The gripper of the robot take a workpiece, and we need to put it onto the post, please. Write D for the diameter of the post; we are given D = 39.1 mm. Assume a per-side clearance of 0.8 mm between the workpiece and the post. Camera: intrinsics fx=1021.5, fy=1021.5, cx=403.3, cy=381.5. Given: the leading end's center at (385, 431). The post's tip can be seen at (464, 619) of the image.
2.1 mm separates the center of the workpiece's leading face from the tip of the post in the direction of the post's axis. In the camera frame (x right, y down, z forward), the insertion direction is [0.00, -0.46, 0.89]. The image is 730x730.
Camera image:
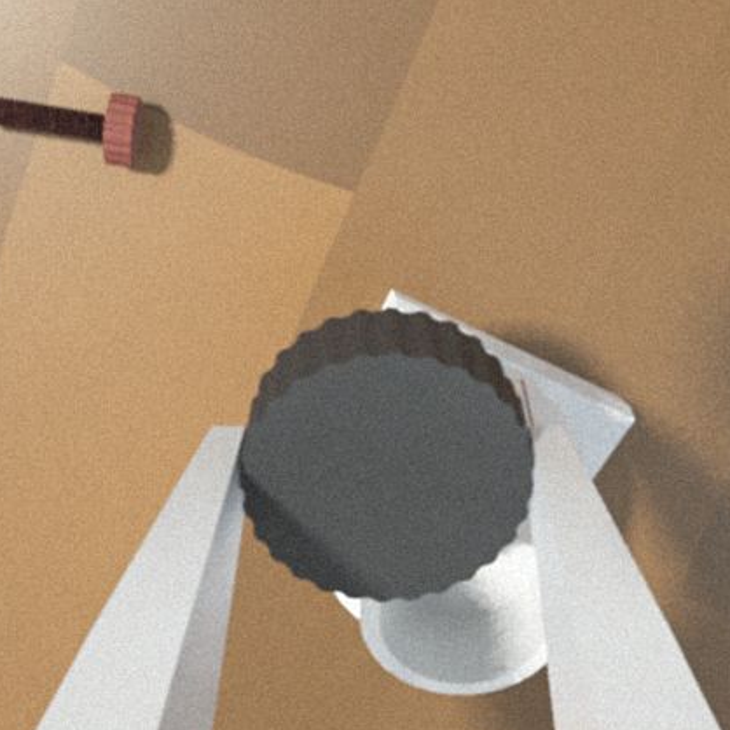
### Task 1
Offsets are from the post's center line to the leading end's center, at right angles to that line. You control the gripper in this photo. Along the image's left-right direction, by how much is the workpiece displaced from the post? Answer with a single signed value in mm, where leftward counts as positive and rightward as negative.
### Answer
+12.7 mm

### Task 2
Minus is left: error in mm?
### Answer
-12.7 mm

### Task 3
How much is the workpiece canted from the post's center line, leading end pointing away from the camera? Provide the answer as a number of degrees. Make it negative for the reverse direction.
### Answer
0

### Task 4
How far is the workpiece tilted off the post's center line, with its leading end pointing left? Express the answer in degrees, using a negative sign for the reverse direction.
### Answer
3

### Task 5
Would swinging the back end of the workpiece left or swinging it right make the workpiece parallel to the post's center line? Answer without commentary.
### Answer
Left

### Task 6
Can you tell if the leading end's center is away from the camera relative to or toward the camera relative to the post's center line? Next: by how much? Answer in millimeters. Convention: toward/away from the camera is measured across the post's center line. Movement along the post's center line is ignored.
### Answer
Toward, 41.8 mm

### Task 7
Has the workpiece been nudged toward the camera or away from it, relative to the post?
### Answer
Toward it

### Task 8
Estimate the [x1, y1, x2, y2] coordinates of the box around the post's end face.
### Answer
[363, 536, 565, 694]

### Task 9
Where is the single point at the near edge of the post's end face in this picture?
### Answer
(463, 536)

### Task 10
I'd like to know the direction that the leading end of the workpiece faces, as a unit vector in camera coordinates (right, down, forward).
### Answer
[-0.04, -0.47, 0.88]

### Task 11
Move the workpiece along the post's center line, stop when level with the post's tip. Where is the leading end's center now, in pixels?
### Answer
(385, 425)

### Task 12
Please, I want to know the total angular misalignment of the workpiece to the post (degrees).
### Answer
3°
